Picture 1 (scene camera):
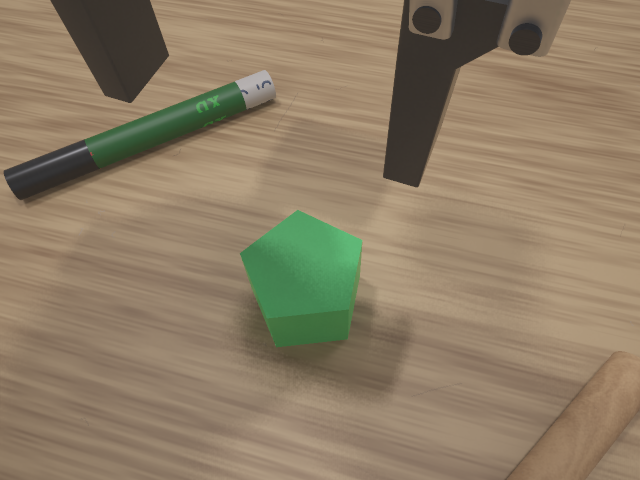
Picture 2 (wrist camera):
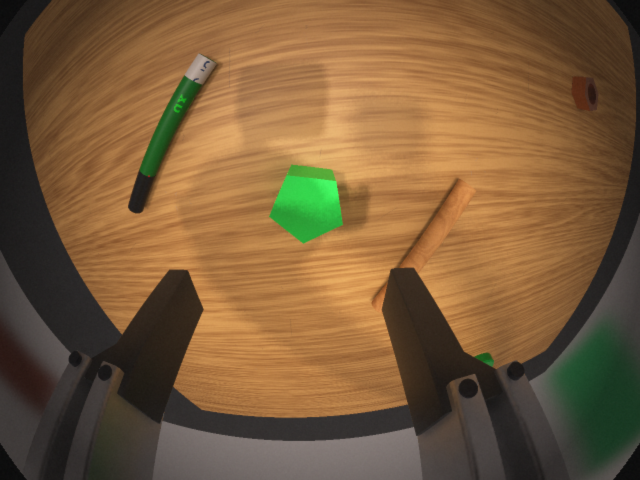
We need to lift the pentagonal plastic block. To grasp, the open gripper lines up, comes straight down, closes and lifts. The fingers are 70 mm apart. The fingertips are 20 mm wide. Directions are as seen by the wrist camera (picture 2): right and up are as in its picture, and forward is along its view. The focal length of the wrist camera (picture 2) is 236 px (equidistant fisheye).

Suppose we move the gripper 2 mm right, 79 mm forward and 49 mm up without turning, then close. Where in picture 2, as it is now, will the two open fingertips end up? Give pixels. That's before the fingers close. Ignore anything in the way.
(256, 197) and (357, 195)

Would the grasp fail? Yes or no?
No

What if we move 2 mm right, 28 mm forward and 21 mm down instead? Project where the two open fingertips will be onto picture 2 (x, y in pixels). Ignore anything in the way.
(230, 321) and (372, 320)

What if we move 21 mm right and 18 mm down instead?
(251, 342) and (433, 332)

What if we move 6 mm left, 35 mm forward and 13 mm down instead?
(220, 300) and (355, 301)

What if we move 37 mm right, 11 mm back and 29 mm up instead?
(287, 207) and (487, 210)
